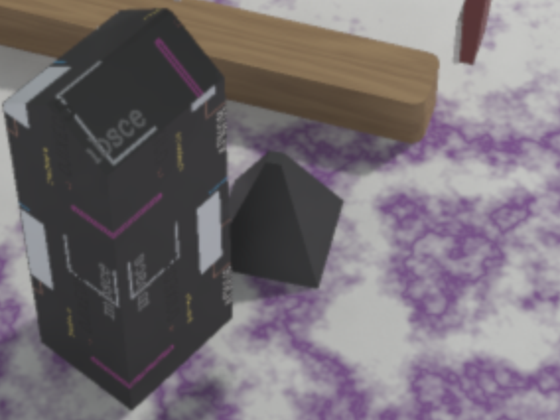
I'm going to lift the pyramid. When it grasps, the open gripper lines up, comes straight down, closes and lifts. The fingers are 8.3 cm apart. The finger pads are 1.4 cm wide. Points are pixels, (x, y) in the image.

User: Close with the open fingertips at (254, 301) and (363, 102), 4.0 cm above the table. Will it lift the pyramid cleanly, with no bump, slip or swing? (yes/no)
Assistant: no
